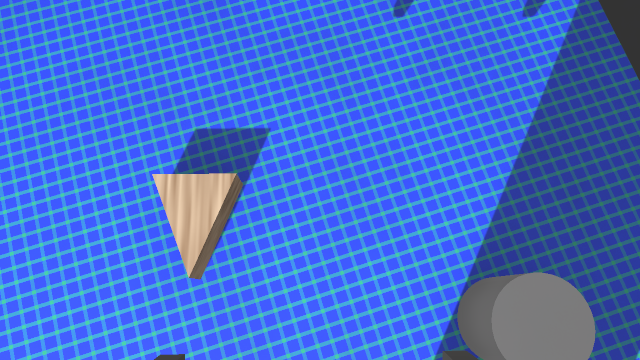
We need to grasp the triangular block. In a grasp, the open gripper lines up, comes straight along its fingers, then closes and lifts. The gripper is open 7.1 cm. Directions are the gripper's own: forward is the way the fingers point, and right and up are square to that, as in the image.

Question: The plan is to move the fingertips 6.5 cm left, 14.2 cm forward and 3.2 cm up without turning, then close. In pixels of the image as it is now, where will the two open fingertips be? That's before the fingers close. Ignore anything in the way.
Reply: (135, 206) and (261, 205)

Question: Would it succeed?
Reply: Yes

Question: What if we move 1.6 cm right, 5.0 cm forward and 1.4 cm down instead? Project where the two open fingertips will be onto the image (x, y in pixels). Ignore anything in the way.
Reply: (263, 345) and (449, 342)

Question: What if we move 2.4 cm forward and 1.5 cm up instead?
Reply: (204, 284) and (422, 282)
